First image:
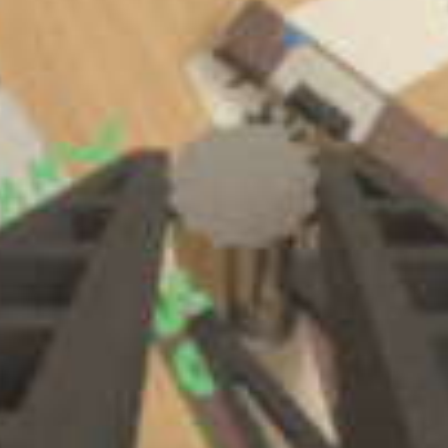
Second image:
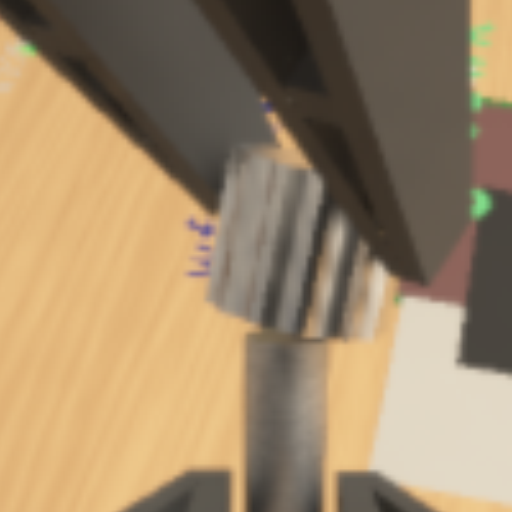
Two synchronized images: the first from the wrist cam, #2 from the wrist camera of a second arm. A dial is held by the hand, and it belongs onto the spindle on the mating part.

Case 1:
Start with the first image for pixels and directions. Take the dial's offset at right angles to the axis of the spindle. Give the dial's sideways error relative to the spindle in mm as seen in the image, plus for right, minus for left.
+1 mm
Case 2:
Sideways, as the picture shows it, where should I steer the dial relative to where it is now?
Further left
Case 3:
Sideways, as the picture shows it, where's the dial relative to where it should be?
Too far right
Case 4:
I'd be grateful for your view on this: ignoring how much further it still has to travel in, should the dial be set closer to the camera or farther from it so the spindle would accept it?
farther
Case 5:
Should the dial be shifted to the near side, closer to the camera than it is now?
No
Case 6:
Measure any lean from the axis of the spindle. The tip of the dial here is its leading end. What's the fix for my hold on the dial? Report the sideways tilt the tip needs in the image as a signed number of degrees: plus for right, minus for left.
10°
